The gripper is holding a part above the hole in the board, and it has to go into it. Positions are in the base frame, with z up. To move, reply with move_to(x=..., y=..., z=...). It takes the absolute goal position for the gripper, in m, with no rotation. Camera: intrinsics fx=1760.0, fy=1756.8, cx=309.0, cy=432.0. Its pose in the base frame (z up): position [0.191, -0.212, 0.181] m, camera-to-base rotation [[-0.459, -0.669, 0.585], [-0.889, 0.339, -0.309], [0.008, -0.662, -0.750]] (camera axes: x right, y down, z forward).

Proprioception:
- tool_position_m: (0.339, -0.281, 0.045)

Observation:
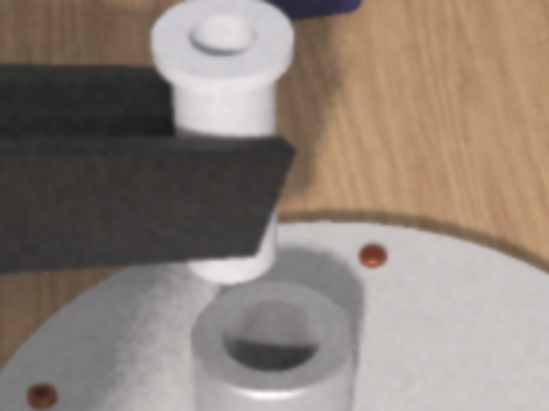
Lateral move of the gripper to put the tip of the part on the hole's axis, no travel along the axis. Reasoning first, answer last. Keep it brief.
Now at (0.339, -0.281, 0.045)
Move by (-0.006, -0.003, 0.000)
x: 0.339 - 0.006 = 0.333
y: -0.281 - 0.003 = -0.284
z: 0.045 + 0.000 = 0.045
=> move_to(x=0.333, y=-0.284, z=0.045)
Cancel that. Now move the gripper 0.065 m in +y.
move_to(x=0.339, y=-0.216, z=0.045)
